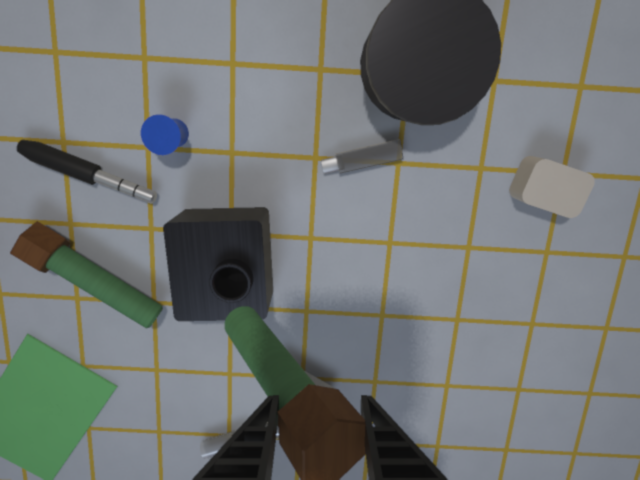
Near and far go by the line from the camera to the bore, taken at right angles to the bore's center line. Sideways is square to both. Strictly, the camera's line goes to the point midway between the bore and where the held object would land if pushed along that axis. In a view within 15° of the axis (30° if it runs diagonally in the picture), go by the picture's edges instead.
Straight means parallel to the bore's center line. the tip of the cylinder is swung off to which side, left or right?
left
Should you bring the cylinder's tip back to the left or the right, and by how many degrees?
The right, 28°
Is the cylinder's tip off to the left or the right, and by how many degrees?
The left, 28°
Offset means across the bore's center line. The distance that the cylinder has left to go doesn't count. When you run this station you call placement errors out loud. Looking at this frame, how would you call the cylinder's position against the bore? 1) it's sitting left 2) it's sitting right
2
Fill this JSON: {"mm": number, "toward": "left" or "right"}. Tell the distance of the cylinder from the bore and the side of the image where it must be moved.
{"mm": 10.1, "toward": "left"}
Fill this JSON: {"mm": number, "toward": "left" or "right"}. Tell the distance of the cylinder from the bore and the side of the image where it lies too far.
{"mm": 10.1, "toward": "right"}
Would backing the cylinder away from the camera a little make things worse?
Yes
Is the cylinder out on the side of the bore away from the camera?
Yes
